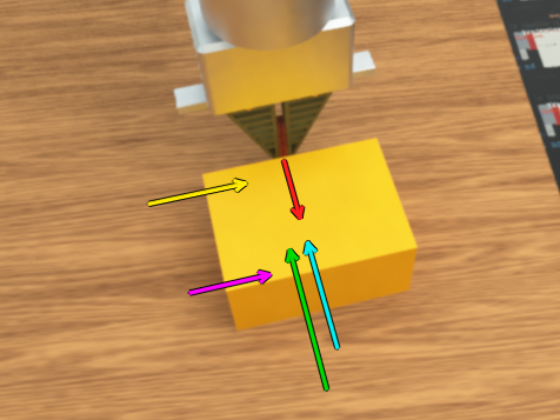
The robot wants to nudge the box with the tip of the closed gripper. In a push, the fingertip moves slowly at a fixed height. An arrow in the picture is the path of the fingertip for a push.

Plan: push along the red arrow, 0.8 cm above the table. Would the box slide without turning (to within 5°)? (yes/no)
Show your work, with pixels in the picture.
The push goes from (284, 160) to (299, 217).
In the picture, it goes mostly down.
The center of mass is at (307, 233). Projected to the push's height, it's at (308, 247).
The push's line passes through the center of mass.
Pushing down, through the center of mass, slides it with almost no turn.
Answer: yes
